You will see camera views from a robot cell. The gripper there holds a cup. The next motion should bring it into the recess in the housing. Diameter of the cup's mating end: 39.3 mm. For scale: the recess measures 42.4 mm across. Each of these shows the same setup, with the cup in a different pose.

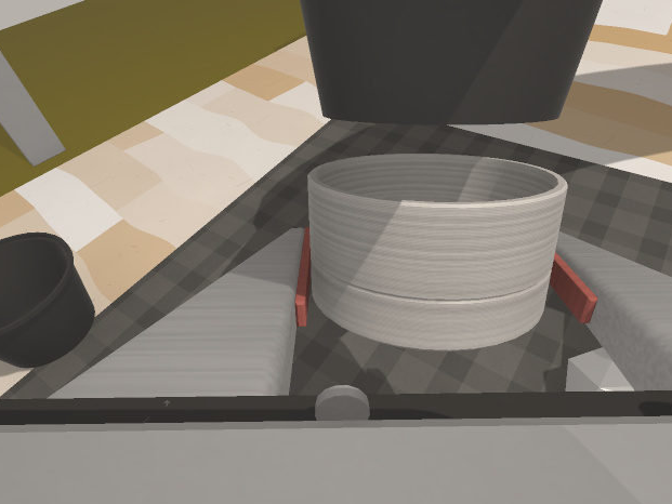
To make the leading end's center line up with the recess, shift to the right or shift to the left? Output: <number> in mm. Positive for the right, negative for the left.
0.0
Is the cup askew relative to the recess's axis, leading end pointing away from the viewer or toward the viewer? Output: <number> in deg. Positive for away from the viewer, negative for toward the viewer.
0.0
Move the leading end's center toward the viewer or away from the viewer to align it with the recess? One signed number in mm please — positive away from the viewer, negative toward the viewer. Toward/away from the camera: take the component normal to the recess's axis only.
0.0
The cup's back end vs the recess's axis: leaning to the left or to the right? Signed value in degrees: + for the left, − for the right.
0.0
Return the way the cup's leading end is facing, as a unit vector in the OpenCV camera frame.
[0.01, 0.92, 0.38]

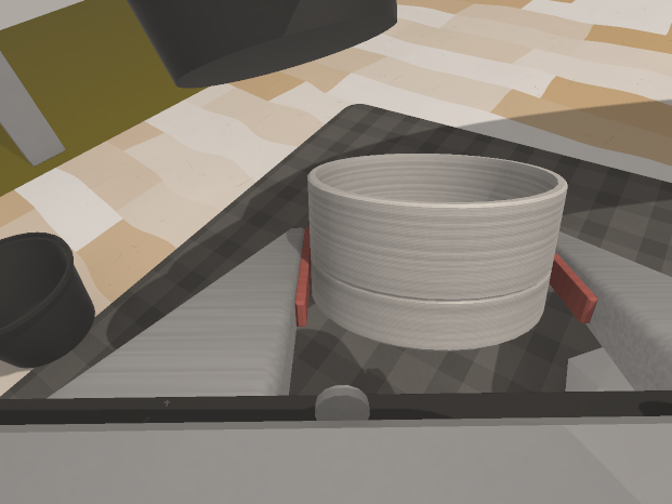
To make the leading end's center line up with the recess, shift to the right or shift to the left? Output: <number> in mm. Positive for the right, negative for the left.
25.9
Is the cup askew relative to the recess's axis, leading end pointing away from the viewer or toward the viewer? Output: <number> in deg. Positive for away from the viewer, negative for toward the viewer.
-2.1
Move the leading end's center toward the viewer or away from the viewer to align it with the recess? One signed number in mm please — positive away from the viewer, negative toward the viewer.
-3.0
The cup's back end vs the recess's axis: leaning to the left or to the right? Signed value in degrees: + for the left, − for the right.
15.0
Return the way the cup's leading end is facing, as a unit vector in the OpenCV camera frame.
[0.27, 0.91, 0.32]

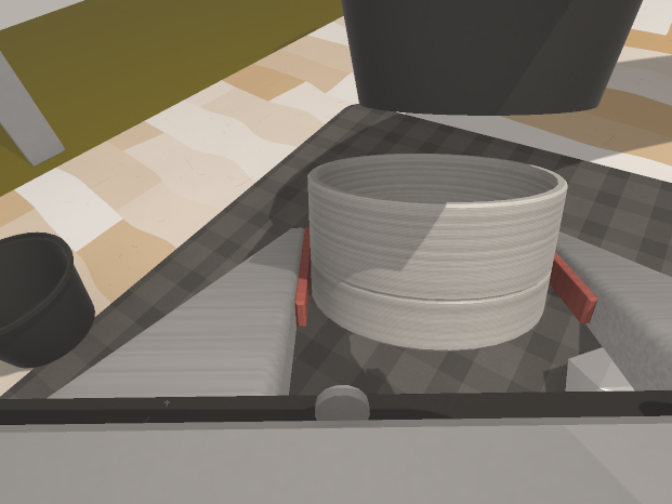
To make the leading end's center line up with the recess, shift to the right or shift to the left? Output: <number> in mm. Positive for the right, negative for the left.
-5.9
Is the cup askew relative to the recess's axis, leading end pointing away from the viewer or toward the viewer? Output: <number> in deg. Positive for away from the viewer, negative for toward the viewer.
2.4
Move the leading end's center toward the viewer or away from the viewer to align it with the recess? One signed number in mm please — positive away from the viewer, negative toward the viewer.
-2.8
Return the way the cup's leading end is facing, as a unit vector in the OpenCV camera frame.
[0.02, 0.91, 0.42]

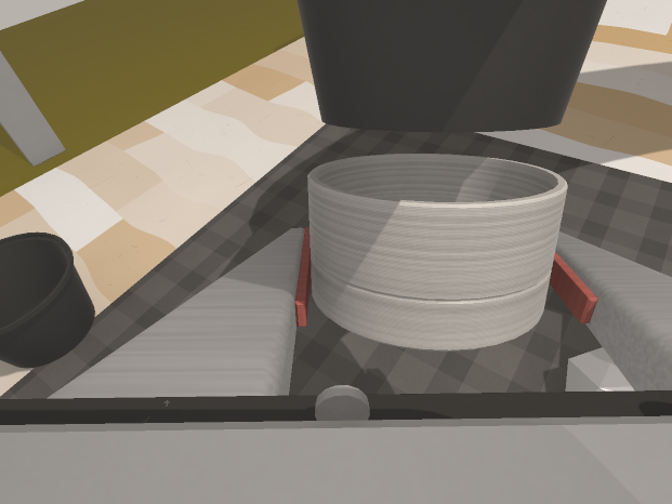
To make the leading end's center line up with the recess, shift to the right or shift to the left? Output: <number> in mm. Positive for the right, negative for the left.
-0.1
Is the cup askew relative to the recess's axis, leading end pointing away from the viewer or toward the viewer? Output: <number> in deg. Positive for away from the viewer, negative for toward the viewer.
0.4
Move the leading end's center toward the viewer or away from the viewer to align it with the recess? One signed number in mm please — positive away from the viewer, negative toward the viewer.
1.2
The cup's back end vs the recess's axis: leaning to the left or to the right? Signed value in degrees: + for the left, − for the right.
0.1
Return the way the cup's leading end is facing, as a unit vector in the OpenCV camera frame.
[0.01, 0.92, 0.39]

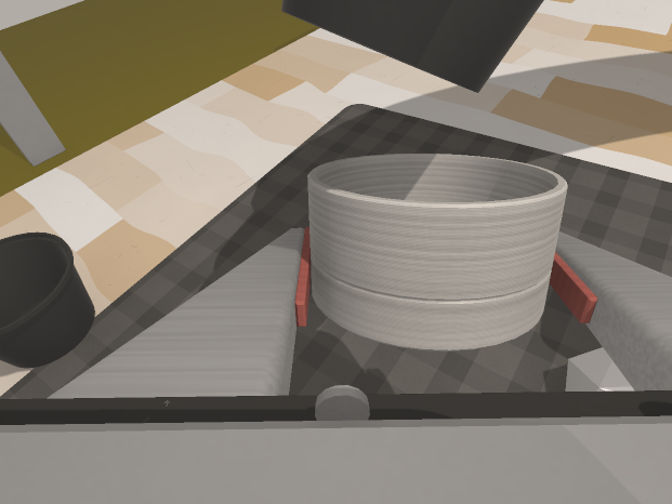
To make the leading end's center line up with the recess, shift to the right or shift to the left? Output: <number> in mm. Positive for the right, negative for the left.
10.1
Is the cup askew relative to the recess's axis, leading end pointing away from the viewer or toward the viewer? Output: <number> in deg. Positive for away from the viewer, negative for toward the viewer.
1.3
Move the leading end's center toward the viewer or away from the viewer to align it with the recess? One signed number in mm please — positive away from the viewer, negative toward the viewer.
-9.7
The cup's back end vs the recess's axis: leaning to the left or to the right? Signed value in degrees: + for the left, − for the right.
-21.2
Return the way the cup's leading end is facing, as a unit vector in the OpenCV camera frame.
[-0.35, 0.84, 0.42]

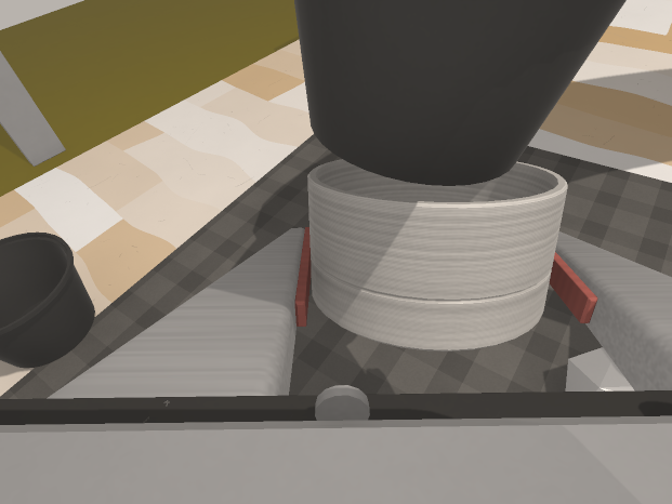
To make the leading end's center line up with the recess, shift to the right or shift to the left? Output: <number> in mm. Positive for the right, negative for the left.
3.7
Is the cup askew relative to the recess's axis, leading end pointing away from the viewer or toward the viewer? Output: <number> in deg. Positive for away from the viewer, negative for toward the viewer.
18.3
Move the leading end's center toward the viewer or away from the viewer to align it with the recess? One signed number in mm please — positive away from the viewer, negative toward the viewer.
-5.4
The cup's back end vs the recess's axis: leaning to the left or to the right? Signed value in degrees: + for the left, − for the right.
-9.9
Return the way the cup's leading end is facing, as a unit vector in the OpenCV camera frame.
[-0.11, 0.74, 0.67]

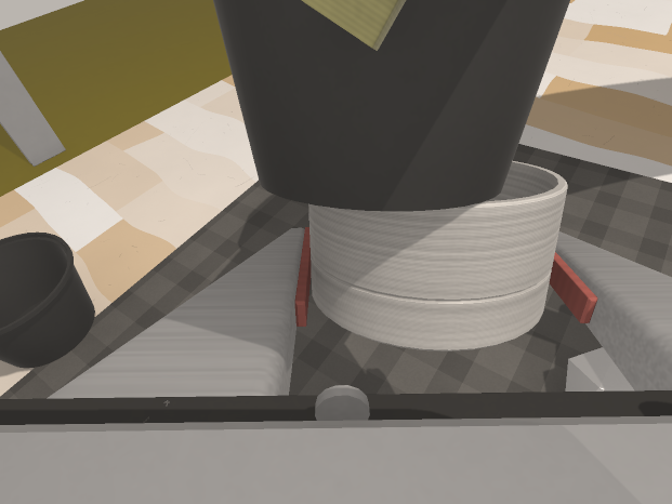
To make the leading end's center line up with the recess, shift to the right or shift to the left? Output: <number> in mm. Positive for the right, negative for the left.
9.0
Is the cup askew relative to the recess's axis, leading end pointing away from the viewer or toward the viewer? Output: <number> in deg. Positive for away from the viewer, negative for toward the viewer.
0.0
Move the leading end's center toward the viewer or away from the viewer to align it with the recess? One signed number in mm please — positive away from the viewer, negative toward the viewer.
8.8
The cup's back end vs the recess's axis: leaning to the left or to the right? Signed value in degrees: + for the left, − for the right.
-1.0
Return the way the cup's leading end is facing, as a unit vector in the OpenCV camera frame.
[-0.01, 0.92, 0.38]

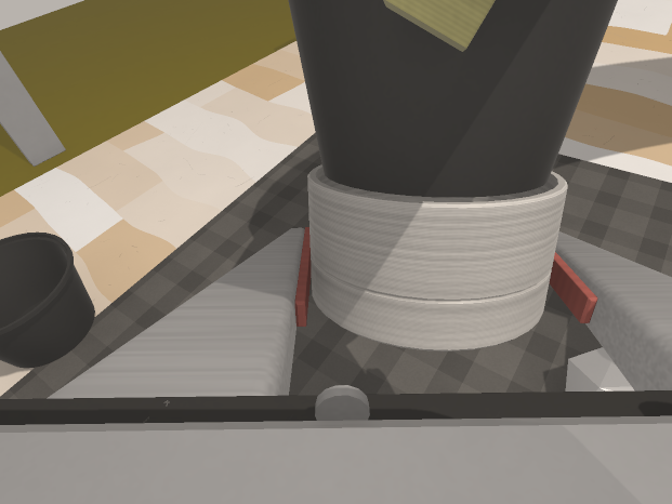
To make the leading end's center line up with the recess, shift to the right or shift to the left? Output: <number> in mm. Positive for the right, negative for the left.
0.0
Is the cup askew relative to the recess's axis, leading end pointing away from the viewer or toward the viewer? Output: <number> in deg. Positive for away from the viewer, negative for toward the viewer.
-0.2
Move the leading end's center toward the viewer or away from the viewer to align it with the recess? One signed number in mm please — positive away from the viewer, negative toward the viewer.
0.0
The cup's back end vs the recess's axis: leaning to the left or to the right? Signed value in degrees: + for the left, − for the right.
-0.1
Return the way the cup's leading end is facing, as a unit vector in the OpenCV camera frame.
[0.01, 0.92, 0.38]
